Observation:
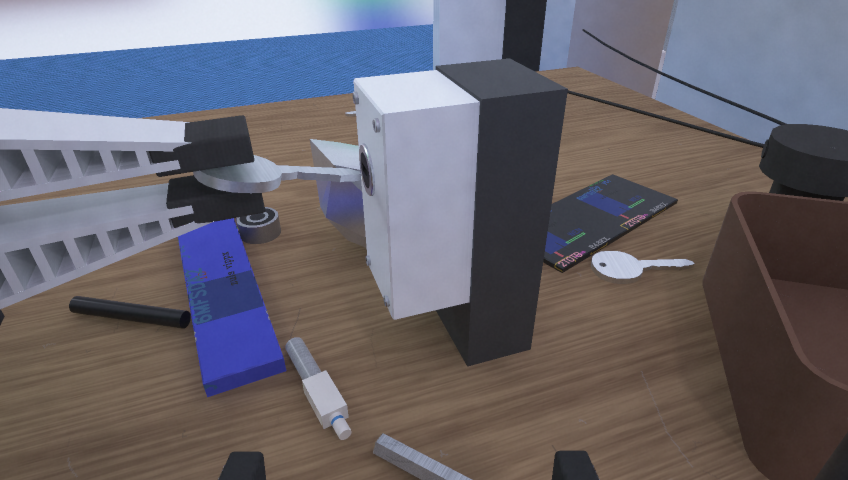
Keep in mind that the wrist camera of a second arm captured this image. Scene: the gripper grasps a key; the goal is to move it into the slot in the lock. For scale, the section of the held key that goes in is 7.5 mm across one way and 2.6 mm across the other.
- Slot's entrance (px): (365, 170)
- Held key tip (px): (359, 175)
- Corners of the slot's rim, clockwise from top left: (362, 162), (367, 170), (367, 178), (362, 169)
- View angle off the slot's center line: 79°
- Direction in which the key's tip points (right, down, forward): [0.84, -0.03, 0.54]
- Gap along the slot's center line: 2.8 mm
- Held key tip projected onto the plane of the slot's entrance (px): (367, 174)

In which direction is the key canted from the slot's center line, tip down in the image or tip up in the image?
Down

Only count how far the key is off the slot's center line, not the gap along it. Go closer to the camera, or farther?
Farther.

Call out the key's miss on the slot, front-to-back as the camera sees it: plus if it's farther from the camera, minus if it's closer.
-3.1 mm

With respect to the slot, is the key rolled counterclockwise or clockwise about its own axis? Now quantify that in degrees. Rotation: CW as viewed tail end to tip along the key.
Counterclockwise, 1°

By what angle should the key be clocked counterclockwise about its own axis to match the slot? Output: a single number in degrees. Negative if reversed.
-1

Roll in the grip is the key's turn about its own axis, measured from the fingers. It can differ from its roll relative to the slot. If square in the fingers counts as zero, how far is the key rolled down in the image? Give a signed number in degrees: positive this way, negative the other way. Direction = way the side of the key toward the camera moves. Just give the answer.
1

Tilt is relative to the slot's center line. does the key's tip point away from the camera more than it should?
yes
